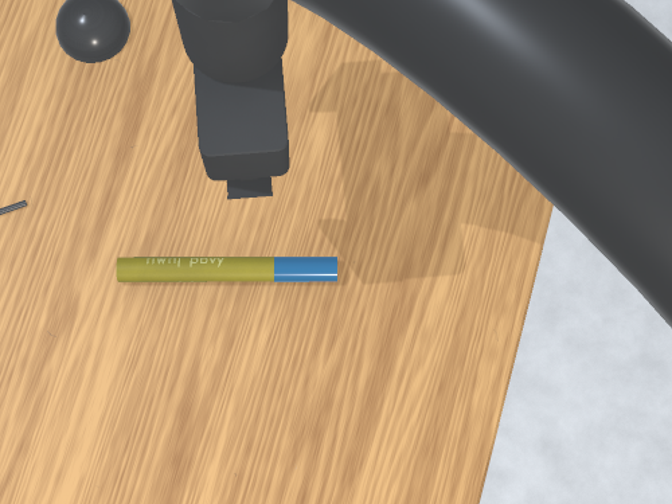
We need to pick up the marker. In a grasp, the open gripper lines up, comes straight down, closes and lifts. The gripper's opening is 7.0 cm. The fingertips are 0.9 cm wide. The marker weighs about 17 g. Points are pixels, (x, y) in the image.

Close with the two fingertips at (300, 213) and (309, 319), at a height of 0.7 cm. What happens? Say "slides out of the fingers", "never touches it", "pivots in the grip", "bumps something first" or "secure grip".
secure grip
